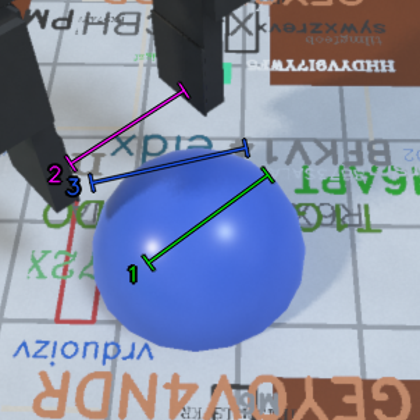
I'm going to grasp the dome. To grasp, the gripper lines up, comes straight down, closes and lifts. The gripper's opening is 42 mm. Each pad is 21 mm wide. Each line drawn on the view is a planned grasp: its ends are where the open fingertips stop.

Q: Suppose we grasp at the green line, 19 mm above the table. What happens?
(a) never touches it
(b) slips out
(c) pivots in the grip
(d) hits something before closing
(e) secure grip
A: d
